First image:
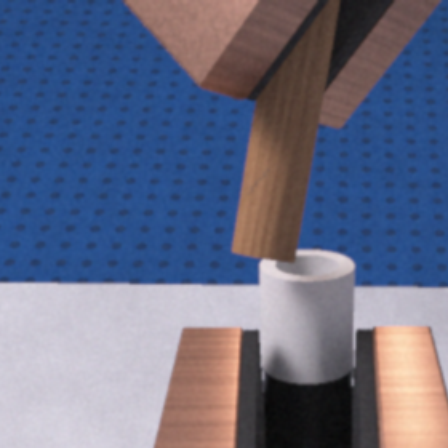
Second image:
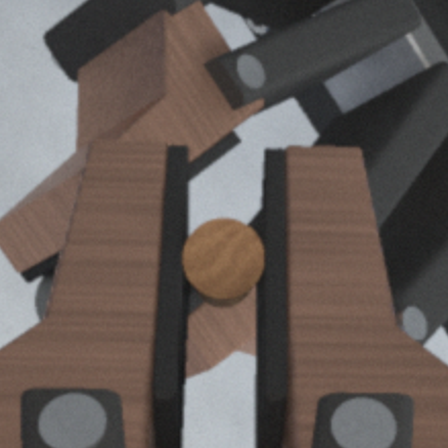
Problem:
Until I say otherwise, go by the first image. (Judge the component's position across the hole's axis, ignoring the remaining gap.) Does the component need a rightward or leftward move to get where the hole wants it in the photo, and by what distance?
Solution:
Rightward, 4.5 mm
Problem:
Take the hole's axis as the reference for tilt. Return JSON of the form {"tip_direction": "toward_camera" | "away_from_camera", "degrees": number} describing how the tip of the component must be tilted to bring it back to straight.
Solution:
{"tip_direction": "away_from_camera", "degrees": 15}
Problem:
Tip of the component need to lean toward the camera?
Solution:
No
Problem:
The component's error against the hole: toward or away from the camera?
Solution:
Toward
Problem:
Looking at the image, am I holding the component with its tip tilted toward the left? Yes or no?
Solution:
Yes
